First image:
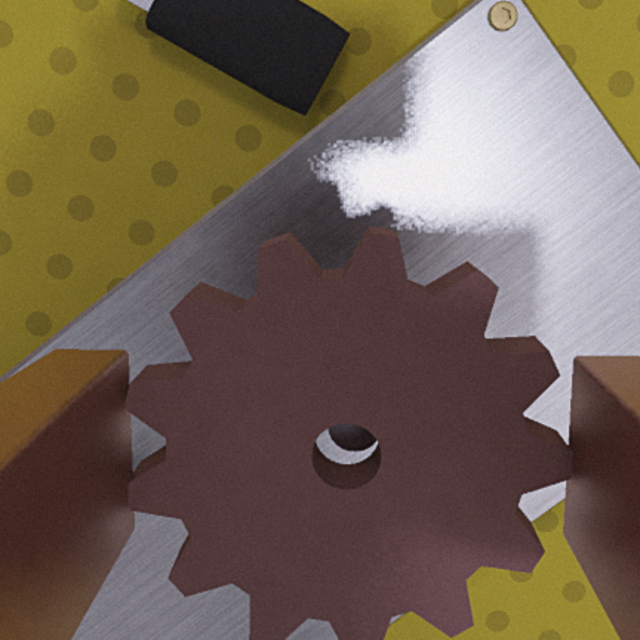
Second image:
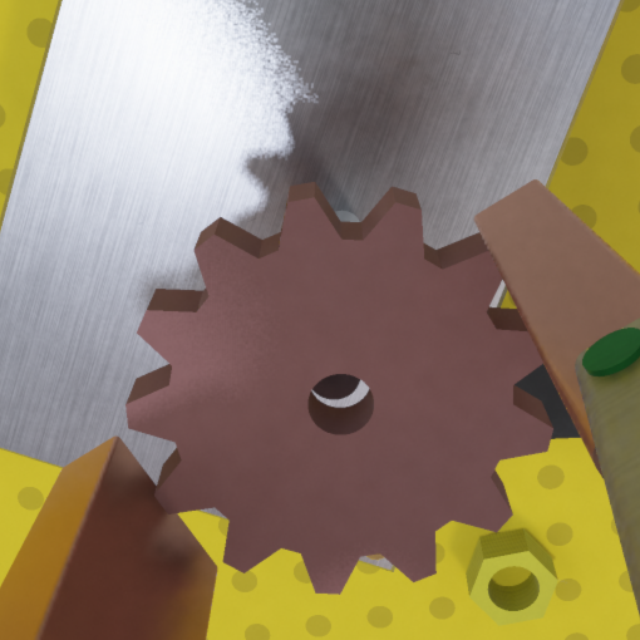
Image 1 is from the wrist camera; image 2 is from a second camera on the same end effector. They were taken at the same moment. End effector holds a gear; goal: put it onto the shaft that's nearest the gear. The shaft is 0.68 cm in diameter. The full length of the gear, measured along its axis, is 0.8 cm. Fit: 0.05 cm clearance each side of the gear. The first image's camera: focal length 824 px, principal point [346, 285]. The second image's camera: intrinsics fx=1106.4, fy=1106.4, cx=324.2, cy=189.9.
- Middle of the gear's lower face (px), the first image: [347, 433]
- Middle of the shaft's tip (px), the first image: [355, 425]
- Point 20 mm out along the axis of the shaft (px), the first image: [363, 494]
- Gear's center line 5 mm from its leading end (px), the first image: [346, 448]
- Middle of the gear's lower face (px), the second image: [340, 378]
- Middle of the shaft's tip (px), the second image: [333, 374]
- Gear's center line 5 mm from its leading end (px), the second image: [340, 395]
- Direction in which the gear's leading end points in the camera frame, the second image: [0.00, -0.24, 0.97]
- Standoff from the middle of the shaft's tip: 2.5 mm
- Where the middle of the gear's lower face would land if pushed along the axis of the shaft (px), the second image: [340, 370]
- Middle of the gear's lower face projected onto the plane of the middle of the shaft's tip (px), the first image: [346, 426]

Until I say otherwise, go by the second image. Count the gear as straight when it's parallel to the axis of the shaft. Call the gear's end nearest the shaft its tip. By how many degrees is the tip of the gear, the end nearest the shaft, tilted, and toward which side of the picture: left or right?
2° to the left

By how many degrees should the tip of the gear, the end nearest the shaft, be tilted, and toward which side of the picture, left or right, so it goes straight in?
2° to the right

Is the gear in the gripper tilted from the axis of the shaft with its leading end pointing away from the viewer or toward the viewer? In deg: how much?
1° away

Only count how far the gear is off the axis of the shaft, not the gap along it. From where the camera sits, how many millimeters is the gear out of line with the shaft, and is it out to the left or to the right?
0.8 mm, to the right

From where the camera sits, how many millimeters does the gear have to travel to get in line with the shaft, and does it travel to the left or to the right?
0.8 mm, to the left

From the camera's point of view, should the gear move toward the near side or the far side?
Toward the far side.

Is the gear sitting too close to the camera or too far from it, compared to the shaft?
Too close
